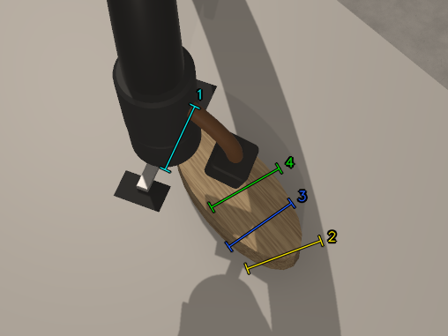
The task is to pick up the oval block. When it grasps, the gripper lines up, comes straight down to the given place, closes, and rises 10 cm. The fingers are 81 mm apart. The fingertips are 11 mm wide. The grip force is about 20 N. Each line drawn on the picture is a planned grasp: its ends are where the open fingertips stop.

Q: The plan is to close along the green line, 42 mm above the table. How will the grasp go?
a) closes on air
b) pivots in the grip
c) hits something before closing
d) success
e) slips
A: a
